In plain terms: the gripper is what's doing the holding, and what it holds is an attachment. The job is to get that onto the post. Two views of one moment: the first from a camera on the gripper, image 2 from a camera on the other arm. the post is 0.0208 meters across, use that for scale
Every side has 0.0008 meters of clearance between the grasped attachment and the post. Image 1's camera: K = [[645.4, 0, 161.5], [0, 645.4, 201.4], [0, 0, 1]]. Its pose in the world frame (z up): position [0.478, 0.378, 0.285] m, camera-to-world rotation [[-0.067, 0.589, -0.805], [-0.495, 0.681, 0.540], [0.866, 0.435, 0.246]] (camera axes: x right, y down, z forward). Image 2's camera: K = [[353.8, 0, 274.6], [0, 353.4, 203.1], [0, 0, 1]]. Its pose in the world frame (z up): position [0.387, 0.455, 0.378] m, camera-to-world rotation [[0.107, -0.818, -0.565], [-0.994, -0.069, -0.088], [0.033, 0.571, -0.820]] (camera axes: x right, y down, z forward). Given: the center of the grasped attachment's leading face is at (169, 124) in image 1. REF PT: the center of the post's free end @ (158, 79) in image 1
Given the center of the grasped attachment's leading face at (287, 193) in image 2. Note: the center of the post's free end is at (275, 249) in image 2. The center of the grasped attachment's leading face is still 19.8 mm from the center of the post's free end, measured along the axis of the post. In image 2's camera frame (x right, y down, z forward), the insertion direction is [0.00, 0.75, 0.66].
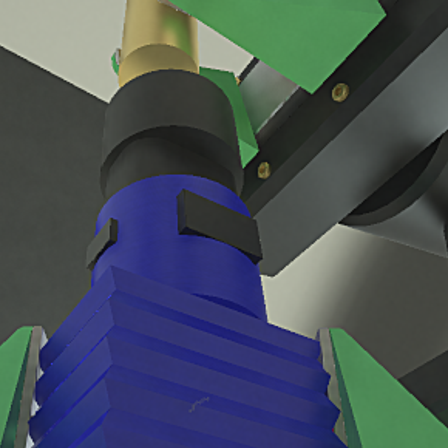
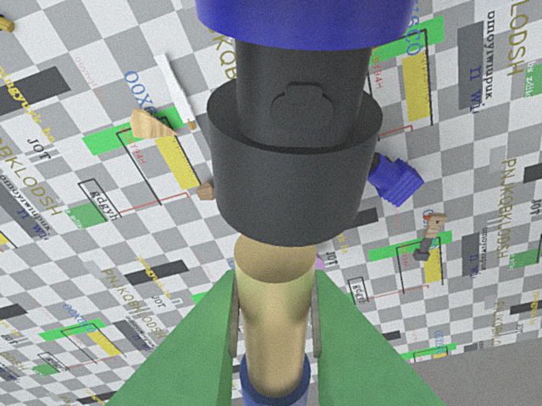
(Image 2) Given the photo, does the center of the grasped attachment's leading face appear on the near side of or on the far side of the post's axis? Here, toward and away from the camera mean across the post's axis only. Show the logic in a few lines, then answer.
Image 2: leading end at (287, 193), post at (275, 249)
Image 1: leading end at (169, 124), post at (158, 79)
Let g be the gap along the axis, d the offset away from image 2's camera, and s the offset to the right in image 2
s ≈ 2.6 mm
In image 2 it looks 11.6 mm out along the axis: 0.66 g + 0.75 d - 0.02 s = 11.6
In image 1 it looks 10.1 mm out along the axis: 0.56 g - 0.41 d - 0.71 s = 10.1
Solving: g = 19.9 mm, d = -2.0 mm
Answer: Near side
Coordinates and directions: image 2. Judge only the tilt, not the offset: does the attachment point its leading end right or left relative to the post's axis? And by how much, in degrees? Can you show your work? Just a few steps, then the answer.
Leading end at (287, 193)
30 mm back along its center line: (299, 46)
If it were straight, that would be at (291, 45)
The difference has a component of 7.6 px right
At about 6.5 px/mm, that's 7.6 / 6.5 = 1.2 mm
Its rear end leans asin(1.2 / 30) = 2° that way, so its leading end points left
Answer: Left, 2°
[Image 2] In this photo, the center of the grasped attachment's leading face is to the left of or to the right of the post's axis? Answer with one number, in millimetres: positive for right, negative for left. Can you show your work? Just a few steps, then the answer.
Leading end at (287, 193), post at (275, 249)
Gap along the axis ≈ 19.8 mm
Pushed straight on, it lands at (285, 254)
Its miss has a component of 10.4 px right
Scale that way ≈ 4.0 px/mm
Offset = 10.4 / 4.0 = 2.6 mm
Answer: +2.6
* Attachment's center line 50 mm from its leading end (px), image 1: (176, 296)
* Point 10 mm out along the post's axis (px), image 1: (157, 103)
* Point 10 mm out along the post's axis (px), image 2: (275, 220)
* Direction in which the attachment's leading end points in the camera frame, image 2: [-0.04, 0.74, 0.68]
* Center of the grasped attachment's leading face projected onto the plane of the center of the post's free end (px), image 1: (170, 75)
